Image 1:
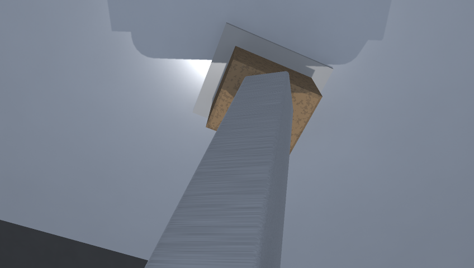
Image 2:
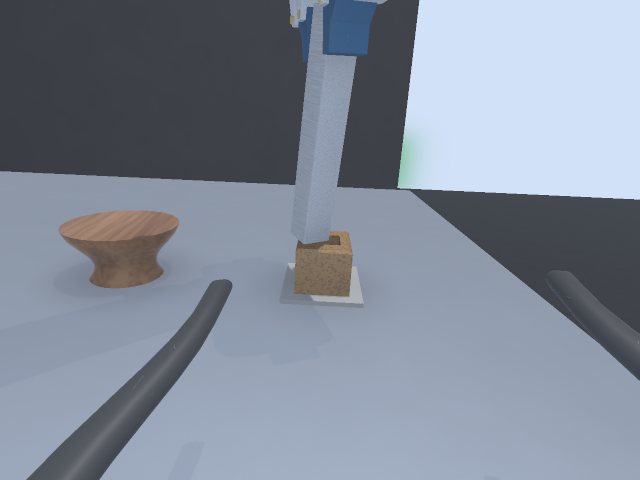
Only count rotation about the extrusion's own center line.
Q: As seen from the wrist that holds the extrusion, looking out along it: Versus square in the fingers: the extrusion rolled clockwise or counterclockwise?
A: counterclockwise
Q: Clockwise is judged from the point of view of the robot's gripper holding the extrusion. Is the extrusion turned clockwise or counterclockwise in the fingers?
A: counterclockwise
